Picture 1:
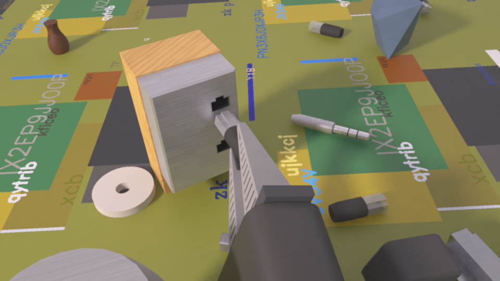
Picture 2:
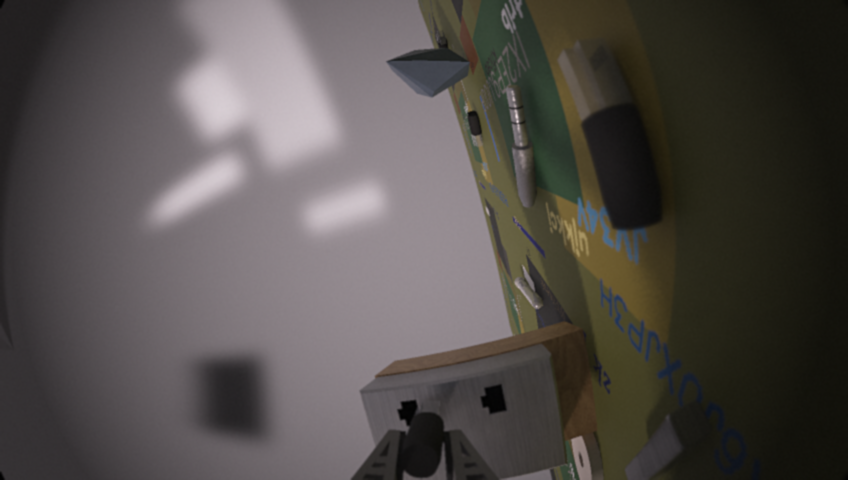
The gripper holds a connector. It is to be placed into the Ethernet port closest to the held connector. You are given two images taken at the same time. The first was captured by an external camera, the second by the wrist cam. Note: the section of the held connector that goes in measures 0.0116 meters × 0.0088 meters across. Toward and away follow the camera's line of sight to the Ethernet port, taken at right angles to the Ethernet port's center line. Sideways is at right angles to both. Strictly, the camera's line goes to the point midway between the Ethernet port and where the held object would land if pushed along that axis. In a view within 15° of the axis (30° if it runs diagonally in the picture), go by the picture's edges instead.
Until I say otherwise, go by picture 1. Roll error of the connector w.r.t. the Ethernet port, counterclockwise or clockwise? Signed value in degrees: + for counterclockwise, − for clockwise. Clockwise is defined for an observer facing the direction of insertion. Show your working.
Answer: Across its tip, its midline runs from [215, 119] to [231, 116]
Matched to the Ethernet port, that would run from [214, 120] to [231, 114]
So it's rolled about 13° clockwise
Answer: -13

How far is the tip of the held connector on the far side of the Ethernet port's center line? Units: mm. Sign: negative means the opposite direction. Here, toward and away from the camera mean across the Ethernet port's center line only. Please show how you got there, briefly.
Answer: Picture 1: tip at [223, 117], Ethernet port at [220, 104]
Picture 2: tip at [431, 413], Ethernet port at [411, 413]
Let g be the gap along the axis, d the offset away from picture 1's camera, and s the offset to the right in picture 1
s ≈ -4.1 mm
In picture 1 it looks 7.7 mm out along the axis: 0.66 g + 0.75 d + 0.01 s = 7.7
In picture 2 it looks -4.1 mm out along the axis: 0.46 g - 0.82 d - 0.33 s = -4.1
Solving: g = 2.5 mm, d = 8.1 mm
Answer: +8.1

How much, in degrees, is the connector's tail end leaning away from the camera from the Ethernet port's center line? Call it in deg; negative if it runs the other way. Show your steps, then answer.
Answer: If it were straight, the connector would be seen about 43° from end-on
It's seen about 48° from end-on
Its tail end leans 48 - 43 = 5° away from the camera, so its tip points toward the camera
Answer: +5

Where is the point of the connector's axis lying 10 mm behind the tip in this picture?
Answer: [230, 127]

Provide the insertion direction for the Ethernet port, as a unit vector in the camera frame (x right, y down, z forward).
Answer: [-0.47, -0.56, 0.68]

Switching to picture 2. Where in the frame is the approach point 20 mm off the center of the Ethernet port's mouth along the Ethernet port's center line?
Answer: [397, 434]

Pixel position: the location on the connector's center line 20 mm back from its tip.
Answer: [426, 434]

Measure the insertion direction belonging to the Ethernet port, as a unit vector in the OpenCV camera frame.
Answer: [0.20, 0.16, 0.97]

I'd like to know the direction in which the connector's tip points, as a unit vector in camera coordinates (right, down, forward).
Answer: [0.11, 0.18, 0.98]

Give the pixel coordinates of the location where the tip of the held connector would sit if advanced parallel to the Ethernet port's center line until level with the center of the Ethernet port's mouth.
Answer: [432, 410]

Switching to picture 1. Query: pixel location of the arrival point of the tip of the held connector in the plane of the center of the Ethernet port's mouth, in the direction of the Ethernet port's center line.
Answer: [221, 115]
